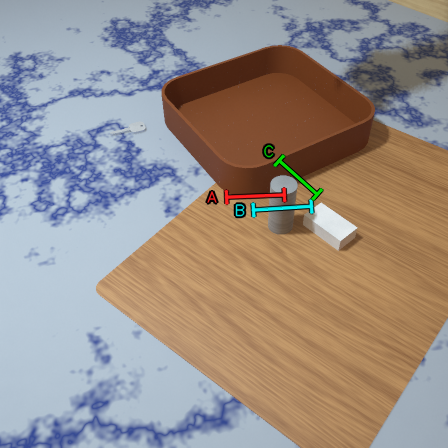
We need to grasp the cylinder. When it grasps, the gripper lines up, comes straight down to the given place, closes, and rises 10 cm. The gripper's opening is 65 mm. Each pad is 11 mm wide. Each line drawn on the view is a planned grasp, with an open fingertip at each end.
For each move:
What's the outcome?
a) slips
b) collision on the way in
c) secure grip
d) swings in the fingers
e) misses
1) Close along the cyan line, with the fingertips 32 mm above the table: c
